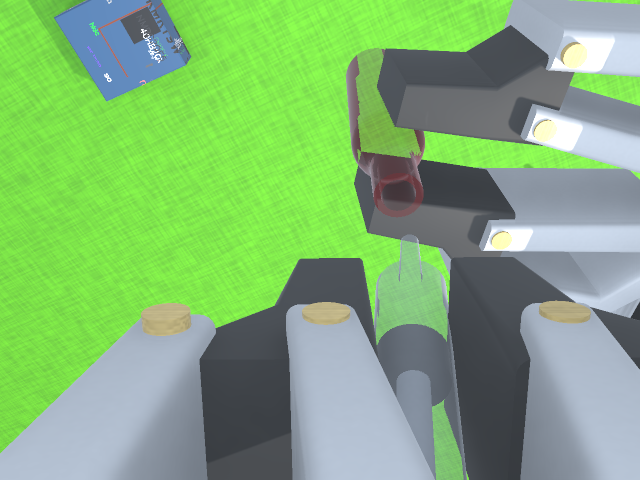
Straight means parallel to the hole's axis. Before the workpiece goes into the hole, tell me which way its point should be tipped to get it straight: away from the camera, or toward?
Toward

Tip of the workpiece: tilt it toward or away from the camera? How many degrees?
Toward, 2°

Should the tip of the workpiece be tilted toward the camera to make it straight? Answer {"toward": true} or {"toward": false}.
{"toward": true}

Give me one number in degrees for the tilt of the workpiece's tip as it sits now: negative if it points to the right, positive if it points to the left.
-5°

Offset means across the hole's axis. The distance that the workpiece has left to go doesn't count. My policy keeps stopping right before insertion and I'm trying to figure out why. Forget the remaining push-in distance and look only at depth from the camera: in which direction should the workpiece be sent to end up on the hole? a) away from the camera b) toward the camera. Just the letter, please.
b

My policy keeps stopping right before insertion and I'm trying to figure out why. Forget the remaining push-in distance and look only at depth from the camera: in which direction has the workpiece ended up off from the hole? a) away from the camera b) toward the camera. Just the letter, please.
a

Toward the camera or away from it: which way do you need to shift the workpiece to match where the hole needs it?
Toward
